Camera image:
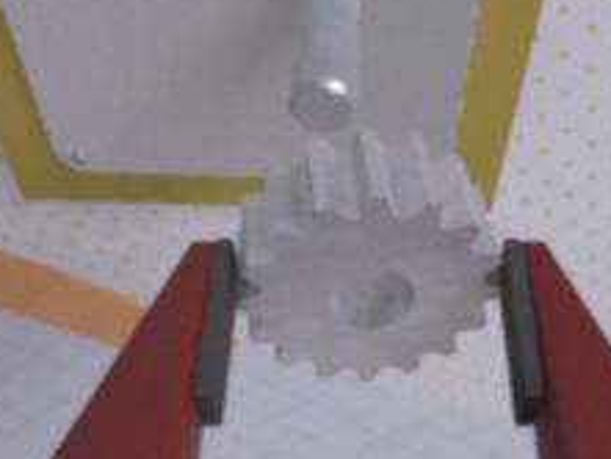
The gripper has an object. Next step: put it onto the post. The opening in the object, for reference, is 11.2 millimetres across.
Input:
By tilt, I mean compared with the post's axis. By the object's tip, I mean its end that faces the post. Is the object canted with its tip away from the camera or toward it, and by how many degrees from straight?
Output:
Tip away from the camera, 7°
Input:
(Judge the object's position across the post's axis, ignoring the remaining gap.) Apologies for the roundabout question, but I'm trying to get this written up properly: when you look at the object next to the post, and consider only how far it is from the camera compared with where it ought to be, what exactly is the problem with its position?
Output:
It's too close to the camera
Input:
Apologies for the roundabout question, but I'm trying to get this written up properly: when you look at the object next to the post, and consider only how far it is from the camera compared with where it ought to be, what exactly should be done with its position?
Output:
Move it farther from the camera
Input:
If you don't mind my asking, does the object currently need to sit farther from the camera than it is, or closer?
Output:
farther
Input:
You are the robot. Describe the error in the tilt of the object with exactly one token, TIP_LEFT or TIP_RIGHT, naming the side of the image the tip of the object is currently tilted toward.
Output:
TIP_LEFT
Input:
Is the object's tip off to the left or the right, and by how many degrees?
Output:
The left, 6°
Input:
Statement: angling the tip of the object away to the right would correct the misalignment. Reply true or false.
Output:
true
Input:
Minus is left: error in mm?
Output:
6 mm
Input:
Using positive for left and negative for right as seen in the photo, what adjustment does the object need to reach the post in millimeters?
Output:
+6 mm
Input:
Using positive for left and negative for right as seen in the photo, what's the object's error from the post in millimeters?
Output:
-6 mm
